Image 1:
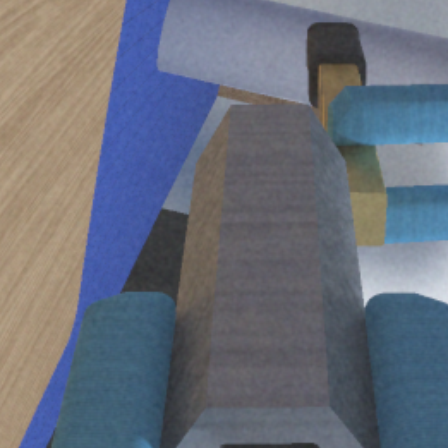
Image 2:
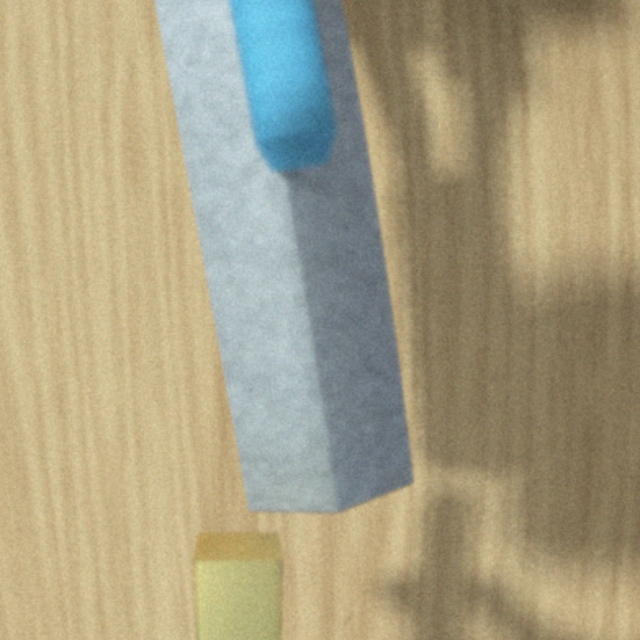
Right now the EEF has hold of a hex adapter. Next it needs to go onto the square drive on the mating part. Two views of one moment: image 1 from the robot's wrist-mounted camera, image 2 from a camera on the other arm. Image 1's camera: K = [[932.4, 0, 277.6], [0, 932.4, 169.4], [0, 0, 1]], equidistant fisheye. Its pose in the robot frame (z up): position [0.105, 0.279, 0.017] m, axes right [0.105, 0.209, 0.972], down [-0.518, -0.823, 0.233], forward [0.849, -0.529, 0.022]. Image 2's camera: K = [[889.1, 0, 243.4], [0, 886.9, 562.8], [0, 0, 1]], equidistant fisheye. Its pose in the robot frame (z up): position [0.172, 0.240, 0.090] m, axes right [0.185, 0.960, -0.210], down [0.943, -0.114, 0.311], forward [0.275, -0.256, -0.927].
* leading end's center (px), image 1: (270, 160)
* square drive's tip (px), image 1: (356, 219)
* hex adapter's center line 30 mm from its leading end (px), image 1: (270, 355)
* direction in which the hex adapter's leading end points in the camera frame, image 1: [0.00, -0.51, 0.86]
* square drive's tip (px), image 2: (238, 545)
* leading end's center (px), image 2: (326, 484)
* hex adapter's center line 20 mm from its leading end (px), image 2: (289, 246)
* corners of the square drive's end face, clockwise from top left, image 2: (197, 532), (279, 531), (283, 560), (193, 561)
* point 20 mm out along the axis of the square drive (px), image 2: (237, 272)
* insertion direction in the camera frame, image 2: [0.00, 0.93, 0.36]
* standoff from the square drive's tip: 2.0 mm
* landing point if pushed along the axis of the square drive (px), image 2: (326, 508)
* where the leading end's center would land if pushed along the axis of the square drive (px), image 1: (271, 154)
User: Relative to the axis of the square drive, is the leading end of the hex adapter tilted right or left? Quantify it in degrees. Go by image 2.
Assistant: right, 10 degrees
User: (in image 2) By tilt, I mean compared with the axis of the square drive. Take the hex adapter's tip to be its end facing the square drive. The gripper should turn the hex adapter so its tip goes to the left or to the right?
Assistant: So the tip goes to the left.
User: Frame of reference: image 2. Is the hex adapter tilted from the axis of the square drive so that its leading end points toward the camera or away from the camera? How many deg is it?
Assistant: away, 2 degrees
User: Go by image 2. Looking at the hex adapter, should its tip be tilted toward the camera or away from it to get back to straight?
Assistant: toward
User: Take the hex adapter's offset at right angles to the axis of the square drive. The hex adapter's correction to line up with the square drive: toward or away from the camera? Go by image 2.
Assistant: Toward
